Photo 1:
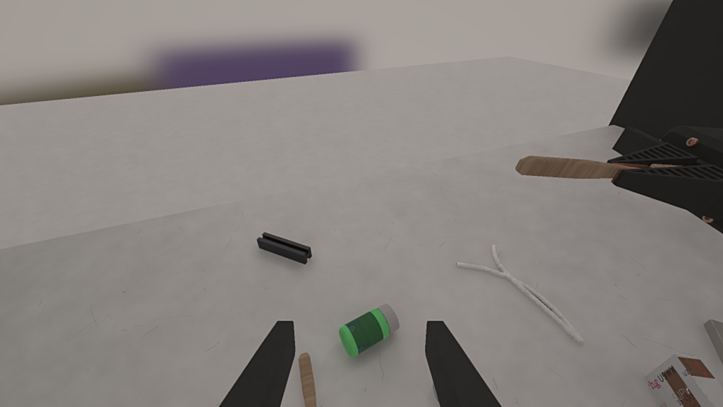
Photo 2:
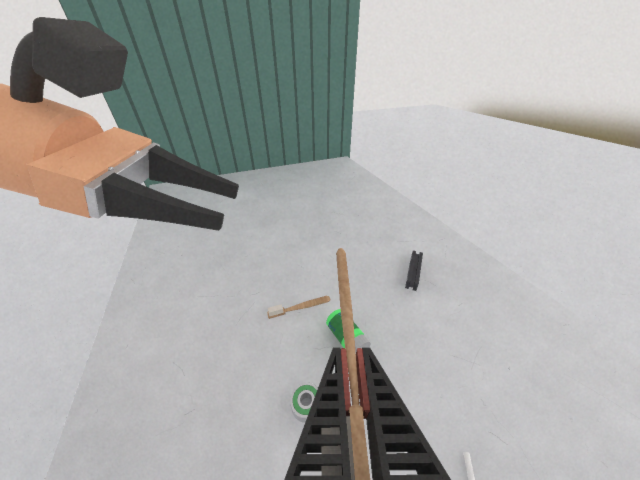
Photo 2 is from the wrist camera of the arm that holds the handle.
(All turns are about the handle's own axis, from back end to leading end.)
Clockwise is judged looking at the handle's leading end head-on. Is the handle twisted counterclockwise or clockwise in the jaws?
Clockwise
